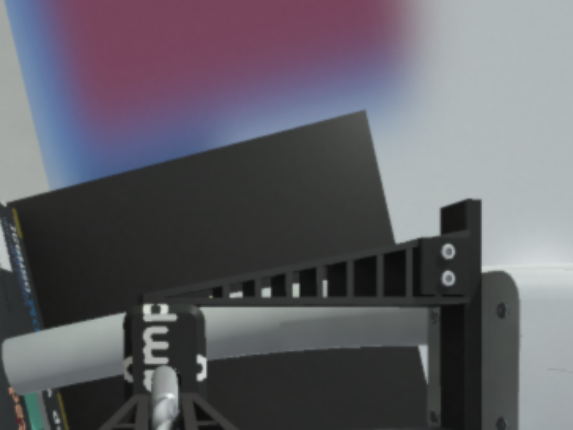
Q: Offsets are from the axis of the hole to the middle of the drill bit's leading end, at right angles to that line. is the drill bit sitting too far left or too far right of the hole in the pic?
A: too far left
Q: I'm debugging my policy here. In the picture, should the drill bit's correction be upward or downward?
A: Downward
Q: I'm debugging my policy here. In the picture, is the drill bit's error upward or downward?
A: Upward
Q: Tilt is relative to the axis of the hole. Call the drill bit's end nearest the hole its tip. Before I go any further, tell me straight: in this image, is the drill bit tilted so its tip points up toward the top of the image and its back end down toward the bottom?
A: Yes
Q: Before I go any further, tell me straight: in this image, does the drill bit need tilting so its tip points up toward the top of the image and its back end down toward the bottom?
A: No
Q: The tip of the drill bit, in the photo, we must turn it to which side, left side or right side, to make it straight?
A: right
